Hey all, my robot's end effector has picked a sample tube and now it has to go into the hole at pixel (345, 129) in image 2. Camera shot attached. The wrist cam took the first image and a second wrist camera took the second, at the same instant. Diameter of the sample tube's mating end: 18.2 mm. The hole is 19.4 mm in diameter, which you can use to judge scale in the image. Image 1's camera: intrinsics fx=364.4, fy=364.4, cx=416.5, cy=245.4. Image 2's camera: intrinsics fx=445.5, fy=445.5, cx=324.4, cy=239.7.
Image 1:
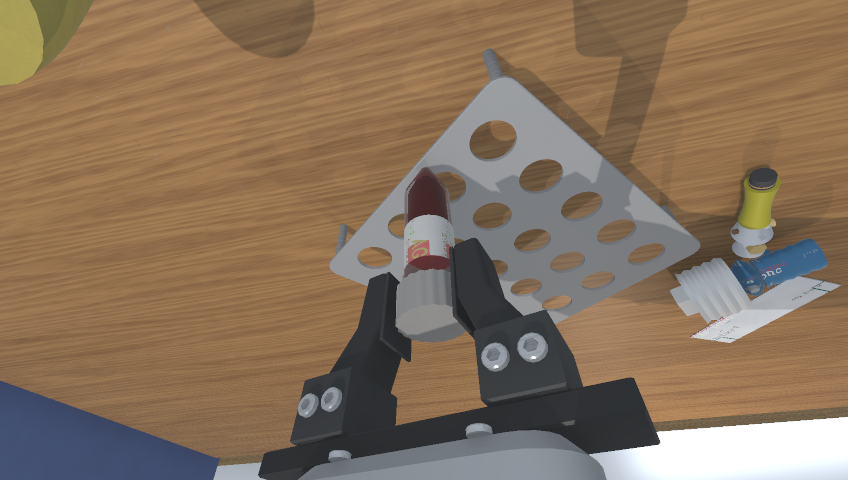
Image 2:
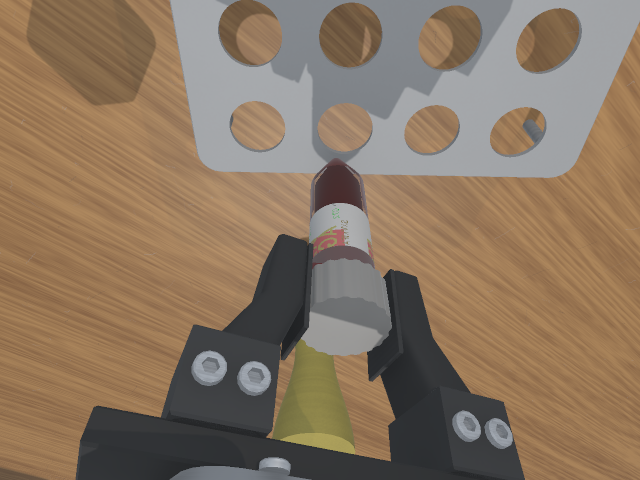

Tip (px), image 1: (425, 171)
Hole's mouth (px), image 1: (445, 189)
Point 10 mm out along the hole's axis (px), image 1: (446, 203)
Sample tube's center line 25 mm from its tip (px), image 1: (427, 209)
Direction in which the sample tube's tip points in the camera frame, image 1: [-0.02, -0.74, 0.67]
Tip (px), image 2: (336, 163)
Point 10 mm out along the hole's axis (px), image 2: (346, 143)
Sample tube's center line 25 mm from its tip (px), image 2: (338, 202)
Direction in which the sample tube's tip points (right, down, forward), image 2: [-0.01, -0.65, 0.76]
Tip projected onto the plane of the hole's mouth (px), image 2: (336, 163)
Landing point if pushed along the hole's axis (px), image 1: (425, 171)
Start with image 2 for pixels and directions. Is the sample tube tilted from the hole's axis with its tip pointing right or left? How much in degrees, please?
0 deg
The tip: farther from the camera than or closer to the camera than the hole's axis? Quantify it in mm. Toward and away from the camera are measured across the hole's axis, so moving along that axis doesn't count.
13 mm farther
